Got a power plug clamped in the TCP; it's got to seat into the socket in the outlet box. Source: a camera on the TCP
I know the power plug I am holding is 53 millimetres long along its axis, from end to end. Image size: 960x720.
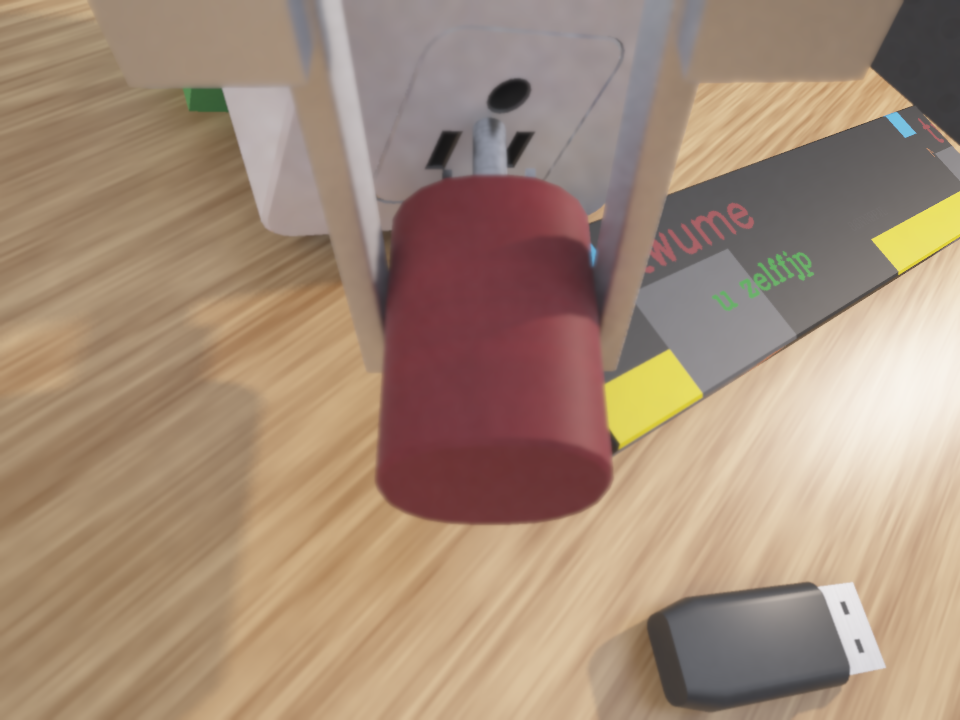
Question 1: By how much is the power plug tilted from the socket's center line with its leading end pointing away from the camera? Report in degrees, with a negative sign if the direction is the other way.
13

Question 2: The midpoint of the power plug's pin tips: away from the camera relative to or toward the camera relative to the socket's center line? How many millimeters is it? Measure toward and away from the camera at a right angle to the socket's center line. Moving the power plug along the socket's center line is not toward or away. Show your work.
Leading end at [488, 157], socket at [493, 126]
Gap along the axis ≈ 2.1 mm
Pushed straight in, it lands at [484, 147]
Its miss has a component of 14.7 px away from the camera
Scale that way ≈ 4.05 px/mm
Offset = 14.7 / 4.05 = 3.6 mm
=> away, 3.6 mm

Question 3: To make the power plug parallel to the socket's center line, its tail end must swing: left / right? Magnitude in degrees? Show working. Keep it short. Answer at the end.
Leading end at [488, 157]
50 mm back along its center line: [493, 465]
If it were straight, that would be at [623, 460]
The difference has a component of 114.3 px left
At about 8.13 px/mm, that's 114.3 / 8.13 = 14.1 mm
Its tail end leans asin(14.1 / 50) = 16° that way, so its leading end points right
=> right, 16°

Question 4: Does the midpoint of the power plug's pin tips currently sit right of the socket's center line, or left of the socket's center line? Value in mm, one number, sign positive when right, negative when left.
-2.5

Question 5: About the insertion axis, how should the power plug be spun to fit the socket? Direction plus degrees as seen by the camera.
CW 22°

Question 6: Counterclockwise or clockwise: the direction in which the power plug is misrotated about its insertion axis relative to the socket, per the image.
counterclockwise

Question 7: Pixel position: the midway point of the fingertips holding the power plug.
[490, 342]

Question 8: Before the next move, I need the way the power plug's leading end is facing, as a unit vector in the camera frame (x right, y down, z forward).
[-0.01, -0.86, 0.51]

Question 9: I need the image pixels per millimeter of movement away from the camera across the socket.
4.2
